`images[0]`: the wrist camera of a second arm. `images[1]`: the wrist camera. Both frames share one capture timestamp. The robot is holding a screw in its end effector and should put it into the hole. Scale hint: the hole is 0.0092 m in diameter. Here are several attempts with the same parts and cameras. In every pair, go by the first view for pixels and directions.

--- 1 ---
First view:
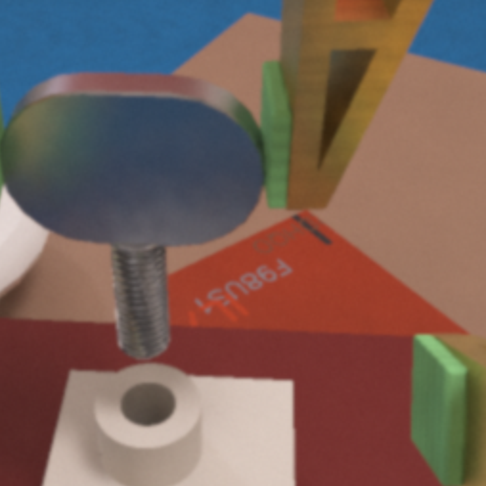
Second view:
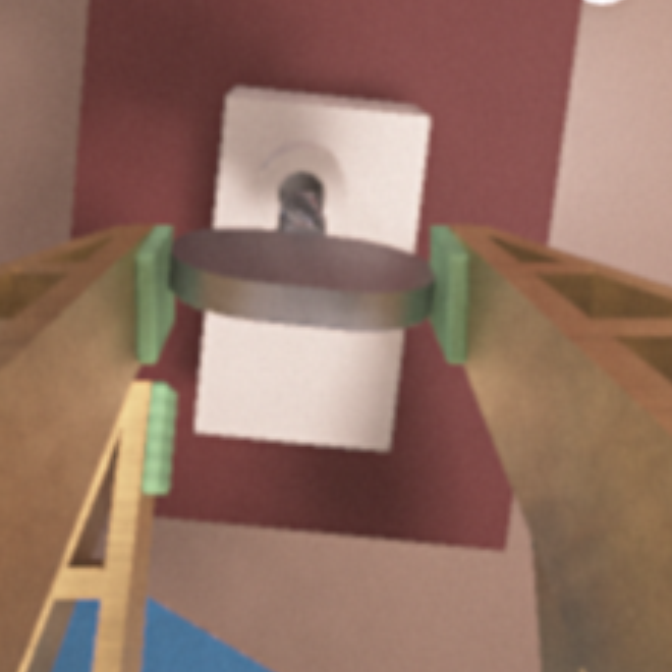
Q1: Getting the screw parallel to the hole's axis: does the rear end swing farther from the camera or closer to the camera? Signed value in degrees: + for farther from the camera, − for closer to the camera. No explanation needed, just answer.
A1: 0
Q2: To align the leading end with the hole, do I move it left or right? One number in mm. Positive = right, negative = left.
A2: 0.0
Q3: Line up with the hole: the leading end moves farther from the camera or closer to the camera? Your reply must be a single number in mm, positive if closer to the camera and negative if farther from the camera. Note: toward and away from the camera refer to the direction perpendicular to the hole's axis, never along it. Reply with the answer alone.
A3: 0.0
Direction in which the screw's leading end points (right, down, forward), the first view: [0.01, 0.79, 0.61]

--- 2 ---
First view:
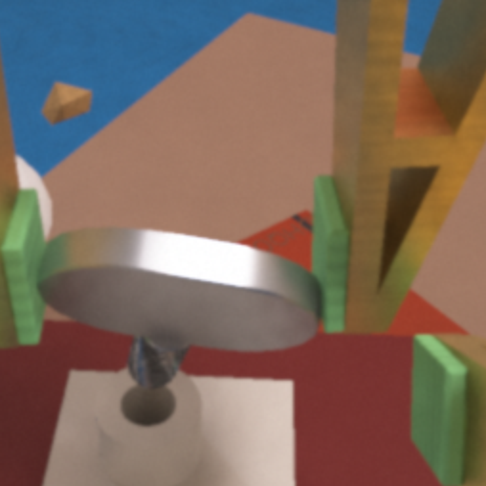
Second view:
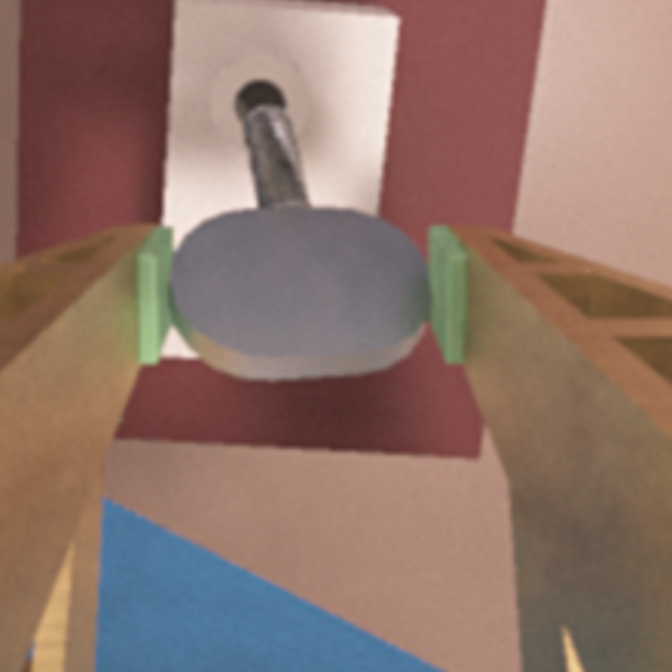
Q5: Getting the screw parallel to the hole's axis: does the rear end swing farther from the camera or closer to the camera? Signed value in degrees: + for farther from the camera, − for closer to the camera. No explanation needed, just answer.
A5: 28
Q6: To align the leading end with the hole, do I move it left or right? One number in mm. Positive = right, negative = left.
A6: -1.1
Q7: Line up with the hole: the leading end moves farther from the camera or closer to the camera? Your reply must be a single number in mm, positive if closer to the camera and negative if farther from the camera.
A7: -1.0
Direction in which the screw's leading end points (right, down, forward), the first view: [-0.14, 0.42, 0.90]

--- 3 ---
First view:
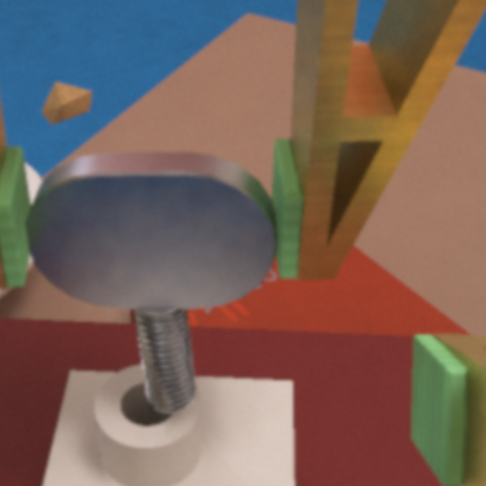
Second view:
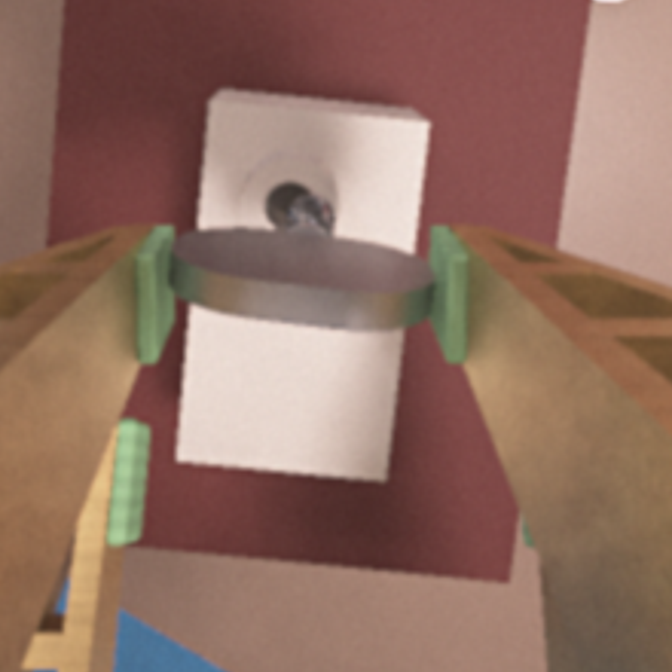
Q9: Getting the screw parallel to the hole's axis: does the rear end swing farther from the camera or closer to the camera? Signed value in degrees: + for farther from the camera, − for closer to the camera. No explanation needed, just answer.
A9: -1
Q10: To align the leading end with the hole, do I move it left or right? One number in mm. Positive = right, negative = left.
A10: -3.9
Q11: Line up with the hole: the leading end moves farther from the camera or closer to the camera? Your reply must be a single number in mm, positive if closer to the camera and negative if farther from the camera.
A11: -0.9
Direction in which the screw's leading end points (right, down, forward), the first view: [0.07, 0.80, 0.60]

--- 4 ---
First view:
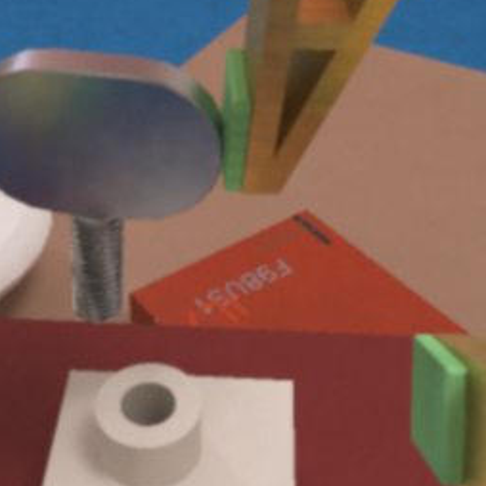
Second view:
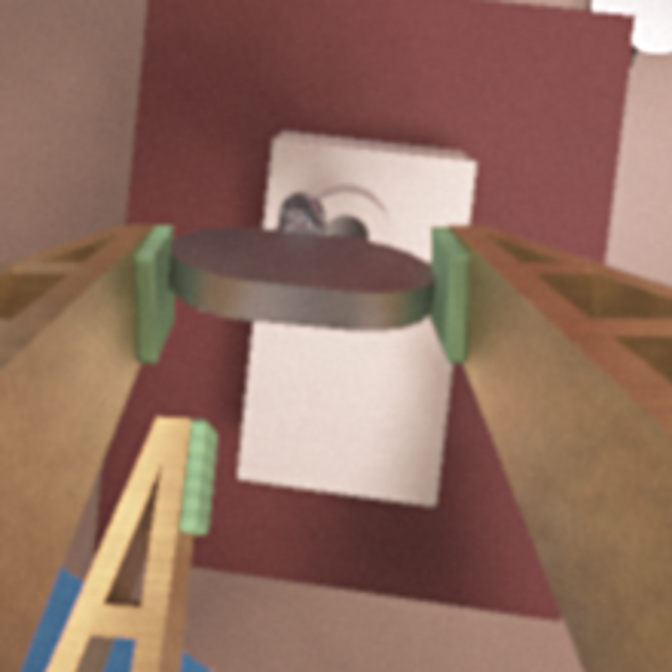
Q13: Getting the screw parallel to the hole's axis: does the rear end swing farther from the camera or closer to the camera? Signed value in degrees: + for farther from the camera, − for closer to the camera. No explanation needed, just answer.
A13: 4
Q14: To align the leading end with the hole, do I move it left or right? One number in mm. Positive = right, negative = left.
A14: 6.7
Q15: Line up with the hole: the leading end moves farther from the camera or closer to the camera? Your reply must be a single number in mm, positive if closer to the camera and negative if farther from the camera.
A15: 7.9
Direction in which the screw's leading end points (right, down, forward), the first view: [-0.06, 0.75, 0.66]

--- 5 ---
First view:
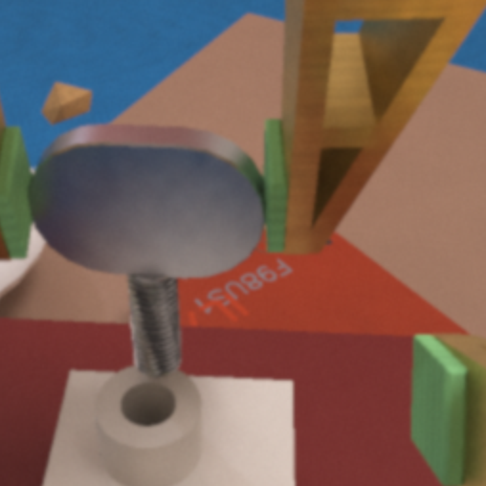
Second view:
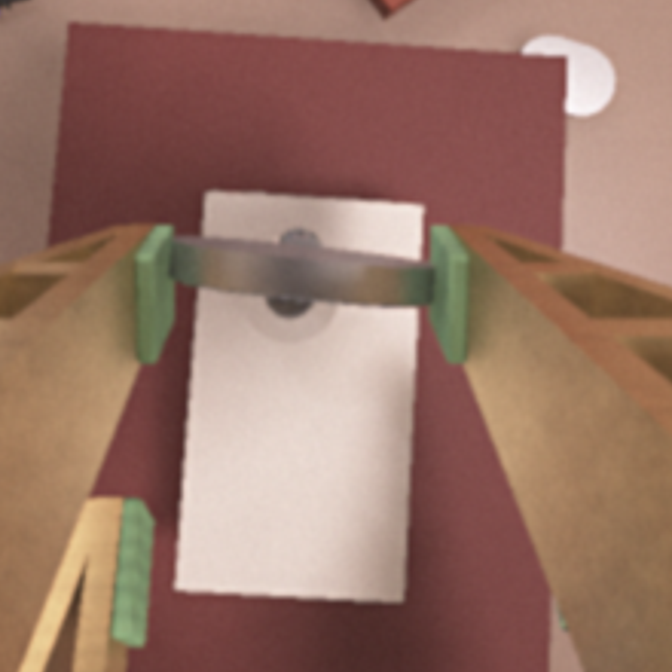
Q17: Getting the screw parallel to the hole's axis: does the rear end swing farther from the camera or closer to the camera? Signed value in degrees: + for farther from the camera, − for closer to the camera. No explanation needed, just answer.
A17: 0
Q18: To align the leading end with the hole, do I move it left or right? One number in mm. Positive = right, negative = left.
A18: -2.1
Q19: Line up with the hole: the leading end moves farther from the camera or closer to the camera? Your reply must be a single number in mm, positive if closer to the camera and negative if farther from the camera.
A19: 7.1
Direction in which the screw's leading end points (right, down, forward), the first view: [0.03, 0.79, 0.61]

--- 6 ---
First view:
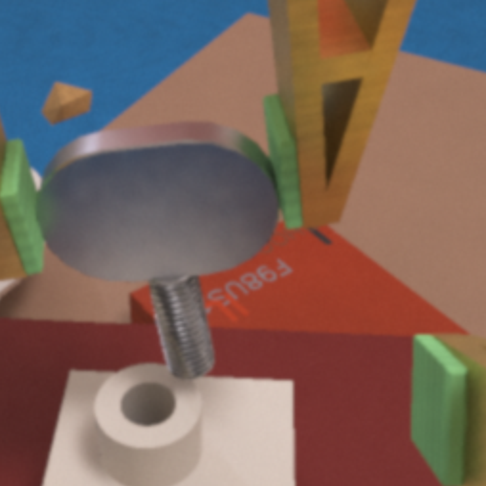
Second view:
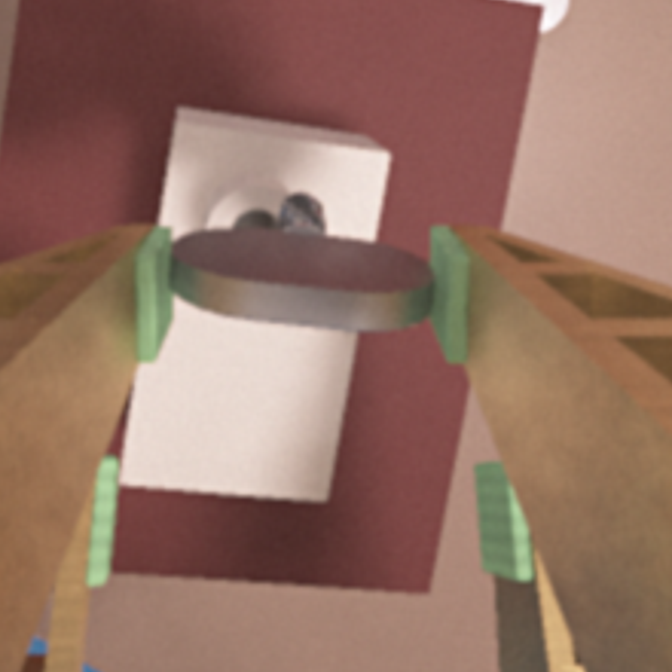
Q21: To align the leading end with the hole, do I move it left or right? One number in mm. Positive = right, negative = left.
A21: -7.3
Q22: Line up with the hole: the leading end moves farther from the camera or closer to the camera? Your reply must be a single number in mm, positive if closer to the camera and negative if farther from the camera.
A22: 4.8
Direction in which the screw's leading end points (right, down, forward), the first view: [0.14, 0.78, 0.61]
